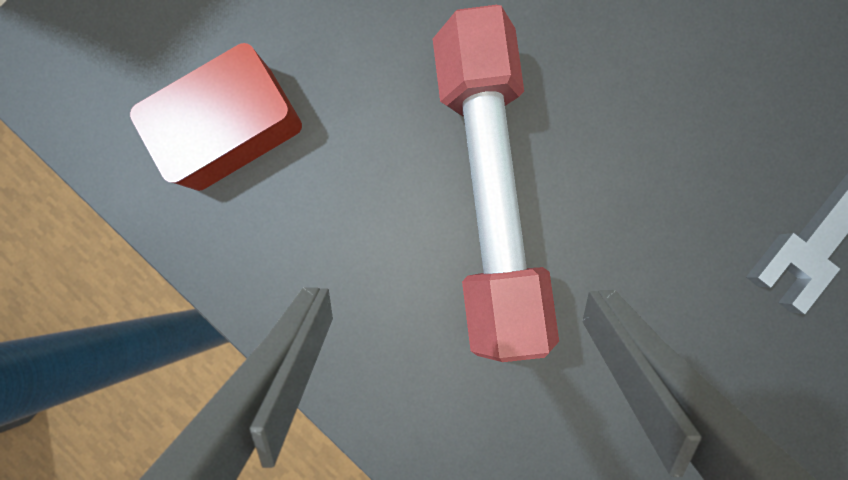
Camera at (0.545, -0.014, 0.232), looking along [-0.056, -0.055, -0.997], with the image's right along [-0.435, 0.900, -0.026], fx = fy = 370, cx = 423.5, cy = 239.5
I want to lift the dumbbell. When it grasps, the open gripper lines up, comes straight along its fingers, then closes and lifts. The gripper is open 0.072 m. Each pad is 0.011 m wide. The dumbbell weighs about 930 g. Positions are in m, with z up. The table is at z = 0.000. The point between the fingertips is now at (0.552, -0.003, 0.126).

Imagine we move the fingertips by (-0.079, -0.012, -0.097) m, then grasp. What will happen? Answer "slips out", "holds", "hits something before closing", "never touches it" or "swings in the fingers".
slips out
